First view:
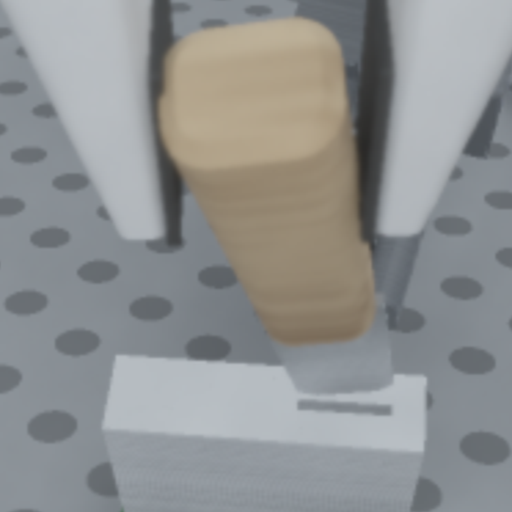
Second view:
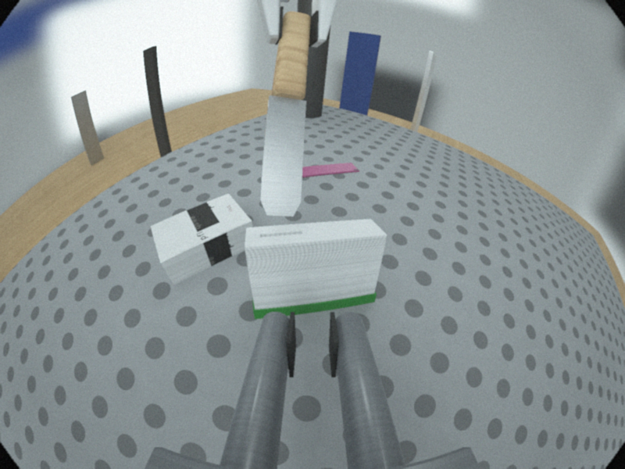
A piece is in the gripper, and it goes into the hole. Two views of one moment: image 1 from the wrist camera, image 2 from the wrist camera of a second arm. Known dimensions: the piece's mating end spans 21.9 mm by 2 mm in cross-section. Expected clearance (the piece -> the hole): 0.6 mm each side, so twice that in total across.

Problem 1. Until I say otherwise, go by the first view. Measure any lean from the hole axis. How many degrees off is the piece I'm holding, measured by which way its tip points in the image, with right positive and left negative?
5°
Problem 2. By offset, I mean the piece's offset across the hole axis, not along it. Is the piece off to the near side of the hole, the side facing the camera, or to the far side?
near
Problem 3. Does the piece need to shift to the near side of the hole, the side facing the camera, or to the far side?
far
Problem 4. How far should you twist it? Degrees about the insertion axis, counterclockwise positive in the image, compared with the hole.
-6
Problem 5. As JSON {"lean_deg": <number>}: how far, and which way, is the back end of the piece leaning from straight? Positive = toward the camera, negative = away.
{"lean_deg": 24}
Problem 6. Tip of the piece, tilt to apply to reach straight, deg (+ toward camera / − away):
24°
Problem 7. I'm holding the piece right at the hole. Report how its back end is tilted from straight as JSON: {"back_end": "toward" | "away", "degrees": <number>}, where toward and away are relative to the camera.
{"back_end": "toward", "degrees": 24}
